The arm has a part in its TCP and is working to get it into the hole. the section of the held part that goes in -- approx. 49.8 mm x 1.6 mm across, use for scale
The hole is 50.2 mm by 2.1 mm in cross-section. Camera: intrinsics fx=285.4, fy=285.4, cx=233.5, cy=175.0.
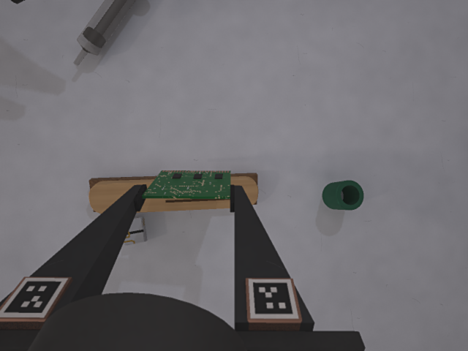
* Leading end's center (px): (196,171)
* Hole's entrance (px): (199,200)
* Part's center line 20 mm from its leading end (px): (192,181)
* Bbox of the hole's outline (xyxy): [165, 197, 231, 202]
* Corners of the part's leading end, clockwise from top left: (162,170), (230,170), (230,172), (162,172)
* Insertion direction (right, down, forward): [-0.13, -0.29, 0.95]
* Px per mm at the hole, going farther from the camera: 1.2
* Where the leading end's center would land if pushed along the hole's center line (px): (196,169)
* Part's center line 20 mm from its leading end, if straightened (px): (196,180)
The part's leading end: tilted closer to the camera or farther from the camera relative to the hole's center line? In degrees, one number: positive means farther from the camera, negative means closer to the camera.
-2
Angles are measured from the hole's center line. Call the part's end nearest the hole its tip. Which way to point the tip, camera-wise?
Away from the camera.
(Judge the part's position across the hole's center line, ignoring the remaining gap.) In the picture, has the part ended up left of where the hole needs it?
Yes
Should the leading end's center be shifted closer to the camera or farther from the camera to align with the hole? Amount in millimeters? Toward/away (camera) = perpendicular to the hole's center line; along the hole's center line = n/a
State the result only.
24.3 mm farther
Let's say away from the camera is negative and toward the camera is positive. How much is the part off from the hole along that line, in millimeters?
+24.3 mm
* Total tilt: 8°
